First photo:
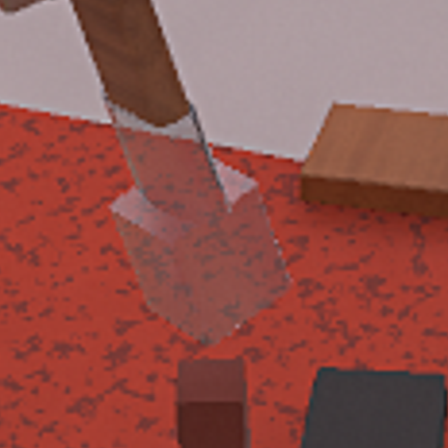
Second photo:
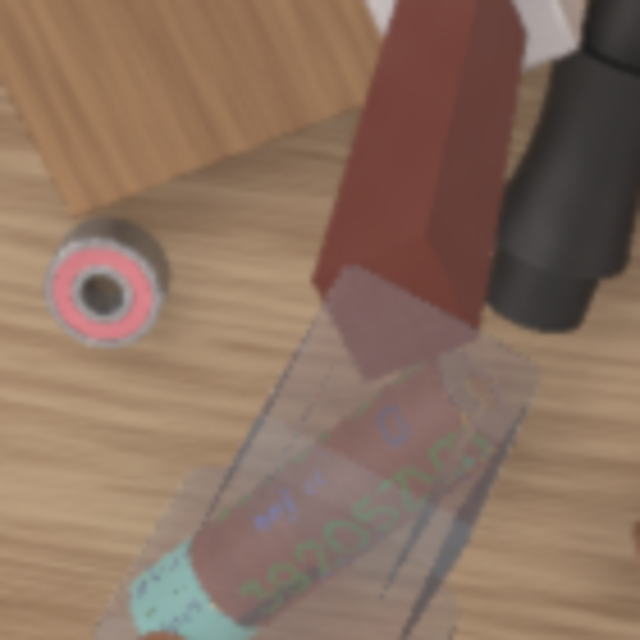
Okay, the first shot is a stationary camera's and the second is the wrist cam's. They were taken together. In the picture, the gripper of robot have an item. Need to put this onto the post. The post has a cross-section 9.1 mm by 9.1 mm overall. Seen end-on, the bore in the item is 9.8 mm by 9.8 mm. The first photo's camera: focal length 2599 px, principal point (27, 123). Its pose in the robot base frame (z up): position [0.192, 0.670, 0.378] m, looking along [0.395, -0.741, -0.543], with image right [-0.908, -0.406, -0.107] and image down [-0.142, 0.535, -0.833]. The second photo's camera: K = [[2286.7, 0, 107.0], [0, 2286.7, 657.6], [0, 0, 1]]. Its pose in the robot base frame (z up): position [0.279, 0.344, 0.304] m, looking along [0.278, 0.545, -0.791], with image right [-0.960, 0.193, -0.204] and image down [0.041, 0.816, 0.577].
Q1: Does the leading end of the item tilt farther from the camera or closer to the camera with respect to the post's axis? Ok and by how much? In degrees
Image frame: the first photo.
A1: closer, 0.2°
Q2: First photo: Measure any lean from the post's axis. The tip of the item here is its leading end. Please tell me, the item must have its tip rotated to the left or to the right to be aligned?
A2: To the left.
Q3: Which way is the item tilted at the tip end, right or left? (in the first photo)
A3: Right
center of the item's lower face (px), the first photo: (220, 298)
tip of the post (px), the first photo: (209, 380)
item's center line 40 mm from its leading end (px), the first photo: (130, 54)
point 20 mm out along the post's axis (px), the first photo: (199, 262)
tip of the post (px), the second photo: (394, 310)
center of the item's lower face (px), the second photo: (404, 389)
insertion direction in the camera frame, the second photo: [0.20, -0.58, 0.79]
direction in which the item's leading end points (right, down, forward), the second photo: [0.38, -0.64, 0.67]
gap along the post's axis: 1.38 cm
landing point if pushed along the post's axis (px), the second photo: (423, 296)
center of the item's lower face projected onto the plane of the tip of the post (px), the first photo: (227, 379)
